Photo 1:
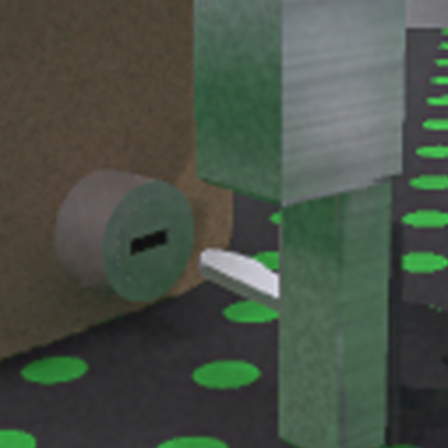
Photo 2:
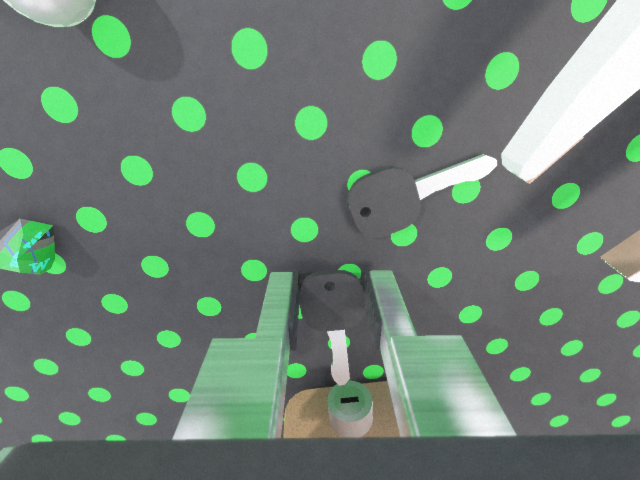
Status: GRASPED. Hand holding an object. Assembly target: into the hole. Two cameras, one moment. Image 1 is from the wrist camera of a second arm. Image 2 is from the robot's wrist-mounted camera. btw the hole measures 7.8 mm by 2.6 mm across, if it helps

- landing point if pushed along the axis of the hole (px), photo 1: (163, 245)
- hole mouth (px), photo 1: (149, 241)
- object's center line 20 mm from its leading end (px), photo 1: (302, 302)
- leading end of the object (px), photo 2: (341, 383)
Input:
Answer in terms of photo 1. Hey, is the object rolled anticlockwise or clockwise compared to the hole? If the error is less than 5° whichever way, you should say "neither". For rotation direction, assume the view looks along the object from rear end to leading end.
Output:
neither
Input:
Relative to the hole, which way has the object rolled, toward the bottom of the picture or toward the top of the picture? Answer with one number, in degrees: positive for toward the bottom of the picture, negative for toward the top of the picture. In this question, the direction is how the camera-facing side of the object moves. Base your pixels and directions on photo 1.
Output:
-2.3
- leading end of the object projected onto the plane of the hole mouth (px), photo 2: (342, 397)
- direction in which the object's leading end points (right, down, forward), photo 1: [-0.73, -0.29, 0.62]
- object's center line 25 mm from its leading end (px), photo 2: (335, 333)
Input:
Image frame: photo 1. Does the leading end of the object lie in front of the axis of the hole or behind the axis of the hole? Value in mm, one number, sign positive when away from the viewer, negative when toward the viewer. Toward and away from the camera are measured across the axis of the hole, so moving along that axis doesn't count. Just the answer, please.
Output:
3.1
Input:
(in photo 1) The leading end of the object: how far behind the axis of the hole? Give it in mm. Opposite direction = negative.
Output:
3.1
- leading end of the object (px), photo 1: (205, 257)
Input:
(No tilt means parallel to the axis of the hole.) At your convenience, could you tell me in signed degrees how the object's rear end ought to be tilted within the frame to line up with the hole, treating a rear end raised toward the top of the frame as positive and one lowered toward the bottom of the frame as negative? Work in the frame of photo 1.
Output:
+7.2°
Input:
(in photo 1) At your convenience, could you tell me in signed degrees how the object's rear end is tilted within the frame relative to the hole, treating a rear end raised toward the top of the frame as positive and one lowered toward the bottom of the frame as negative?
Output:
-7.2°
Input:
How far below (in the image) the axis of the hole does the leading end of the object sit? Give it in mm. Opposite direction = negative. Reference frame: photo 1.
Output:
0.1
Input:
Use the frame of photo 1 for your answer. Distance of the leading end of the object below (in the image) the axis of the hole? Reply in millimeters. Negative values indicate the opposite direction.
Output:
0.1
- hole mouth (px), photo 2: (349, 400)
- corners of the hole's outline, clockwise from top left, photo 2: (340, 398), (358, 396), (359, 401), (340, 403)
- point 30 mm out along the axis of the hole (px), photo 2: (345, 350)
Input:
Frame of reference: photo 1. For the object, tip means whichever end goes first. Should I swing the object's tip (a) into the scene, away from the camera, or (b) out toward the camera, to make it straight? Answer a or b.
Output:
a
